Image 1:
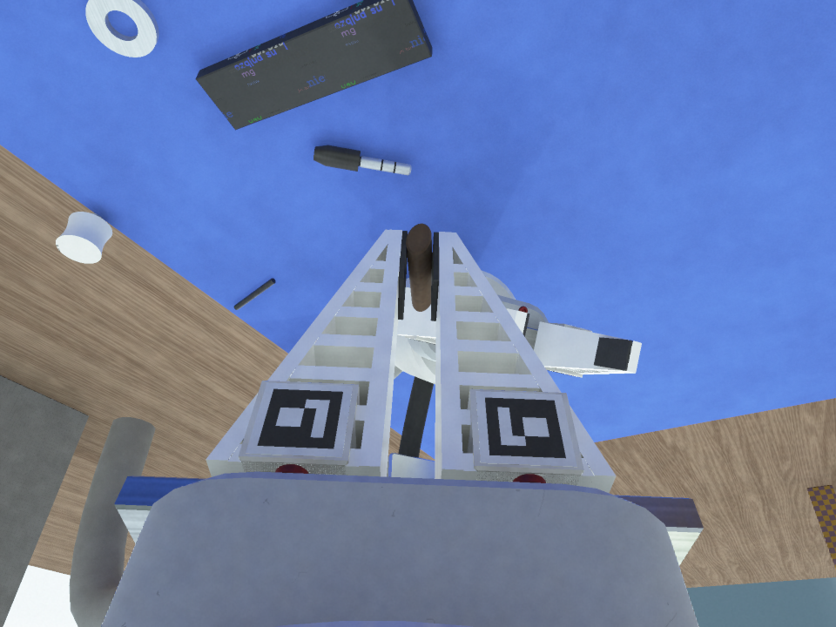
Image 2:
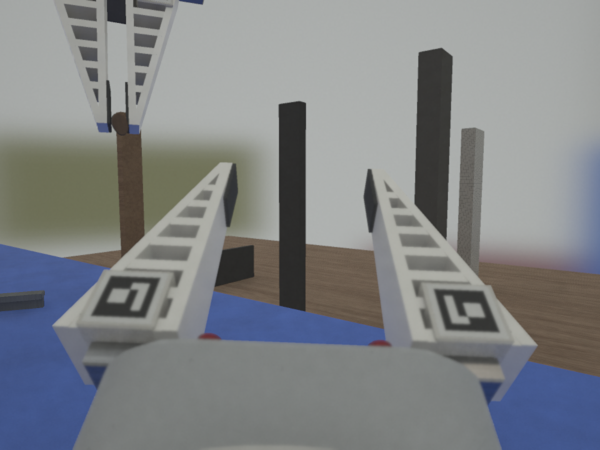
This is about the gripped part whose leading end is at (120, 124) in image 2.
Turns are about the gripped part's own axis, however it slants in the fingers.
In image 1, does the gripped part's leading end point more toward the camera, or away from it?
Away
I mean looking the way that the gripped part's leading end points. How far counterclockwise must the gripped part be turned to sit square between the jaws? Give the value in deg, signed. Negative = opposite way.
+11
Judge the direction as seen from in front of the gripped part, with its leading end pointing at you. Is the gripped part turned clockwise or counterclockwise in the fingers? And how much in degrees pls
Counterclockwise, 11 degrees
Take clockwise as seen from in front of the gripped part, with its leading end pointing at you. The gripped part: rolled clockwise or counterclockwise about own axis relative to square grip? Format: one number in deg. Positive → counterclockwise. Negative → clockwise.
+11
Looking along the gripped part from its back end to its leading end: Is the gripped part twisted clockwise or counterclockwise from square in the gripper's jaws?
Clockwise
